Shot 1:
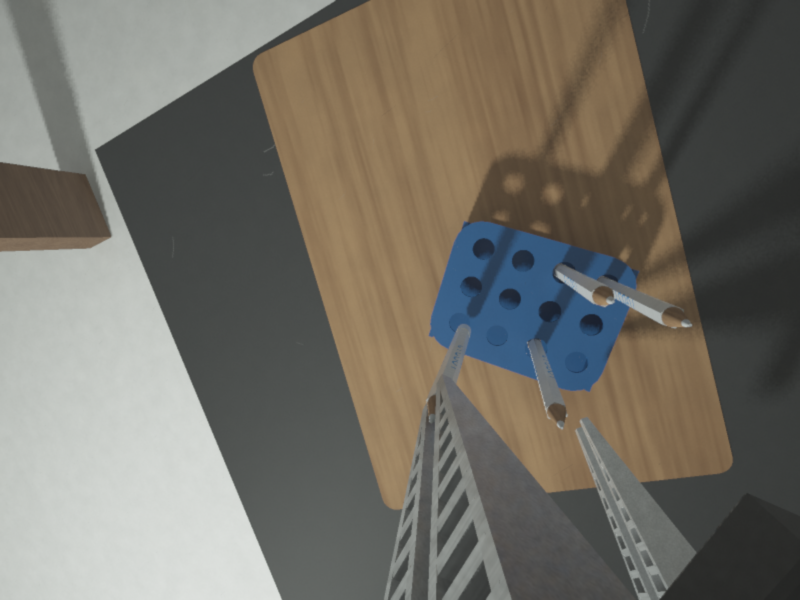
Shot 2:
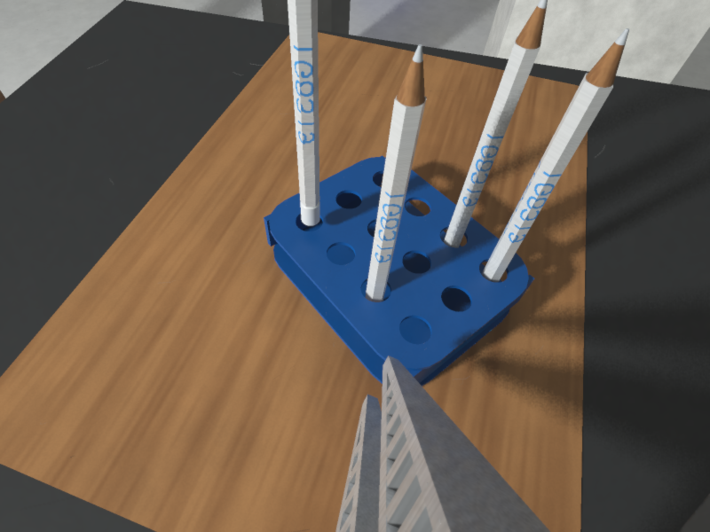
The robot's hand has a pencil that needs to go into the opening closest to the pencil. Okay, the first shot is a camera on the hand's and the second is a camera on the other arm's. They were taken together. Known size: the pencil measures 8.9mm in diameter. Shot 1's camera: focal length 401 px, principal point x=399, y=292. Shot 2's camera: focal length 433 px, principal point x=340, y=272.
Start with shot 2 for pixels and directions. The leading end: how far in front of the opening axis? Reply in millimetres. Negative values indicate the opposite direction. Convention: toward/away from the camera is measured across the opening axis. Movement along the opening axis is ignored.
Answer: 5

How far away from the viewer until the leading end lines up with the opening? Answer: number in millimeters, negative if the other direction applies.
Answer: 5

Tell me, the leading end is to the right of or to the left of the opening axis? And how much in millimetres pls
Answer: Right, 1 mm
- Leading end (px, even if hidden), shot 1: x=464, y=330
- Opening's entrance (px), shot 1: x=459, y=323
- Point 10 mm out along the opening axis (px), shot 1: x=458, y=326
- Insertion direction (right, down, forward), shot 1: [0.24, -0.14, 0.96]
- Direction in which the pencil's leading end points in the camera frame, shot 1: [0.24, -0.14, 0.96]
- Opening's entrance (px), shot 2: x=309, y=221
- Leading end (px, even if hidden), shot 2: x=310, y=220
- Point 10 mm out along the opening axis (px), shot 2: x=308, y=207
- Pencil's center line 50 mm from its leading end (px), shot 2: x=307, y=133
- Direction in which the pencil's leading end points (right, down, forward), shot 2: [-0.03, 0.58, 0.82]
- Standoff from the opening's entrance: 6 mm
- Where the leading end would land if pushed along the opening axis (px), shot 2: x=311, y=228
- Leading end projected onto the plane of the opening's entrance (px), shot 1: x=464, y=328

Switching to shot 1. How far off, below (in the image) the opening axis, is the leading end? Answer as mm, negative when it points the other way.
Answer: 3

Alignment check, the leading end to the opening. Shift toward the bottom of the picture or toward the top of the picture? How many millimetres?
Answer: Up, 3 mm
